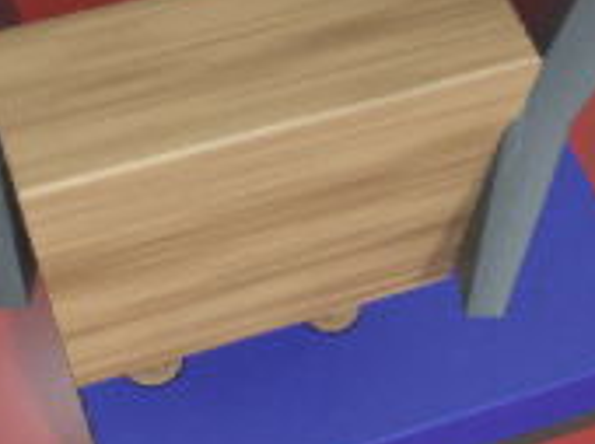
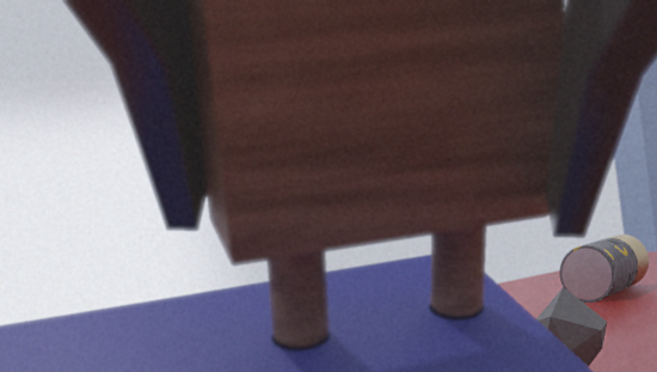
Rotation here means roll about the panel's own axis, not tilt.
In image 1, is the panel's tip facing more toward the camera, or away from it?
Away
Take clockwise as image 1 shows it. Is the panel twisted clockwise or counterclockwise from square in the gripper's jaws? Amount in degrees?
Counterclockwise, 19.9°
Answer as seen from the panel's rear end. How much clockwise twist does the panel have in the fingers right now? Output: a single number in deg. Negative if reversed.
-19.9
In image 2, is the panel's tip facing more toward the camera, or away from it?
Away
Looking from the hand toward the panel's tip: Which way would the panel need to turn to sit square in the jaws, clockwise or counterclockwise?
Clockwise
